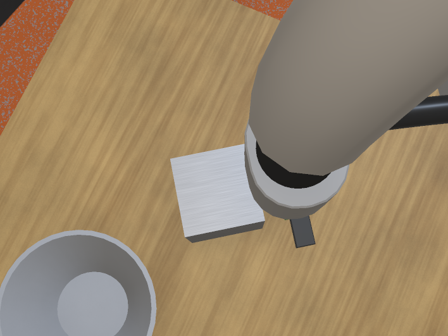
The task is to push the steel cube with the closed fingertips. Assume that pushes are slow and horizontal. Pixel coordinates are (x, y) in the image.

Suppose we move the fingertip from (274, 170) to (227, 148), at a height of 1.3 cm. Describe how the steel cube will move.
It slides, and turns counterclockwise by about 30° (seen from above).

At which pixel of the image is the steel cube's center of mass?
(218, 195)
